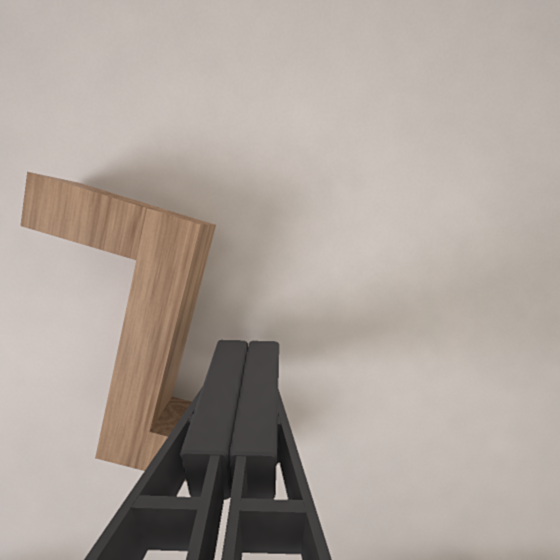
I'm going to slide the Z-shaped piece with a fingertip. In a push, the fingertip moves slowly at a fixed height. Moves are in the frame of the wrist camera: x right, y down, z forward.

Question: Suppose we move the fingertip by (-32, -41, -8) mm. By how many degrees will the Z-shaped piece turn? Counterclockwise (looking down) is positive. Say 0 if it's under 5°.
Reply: 22
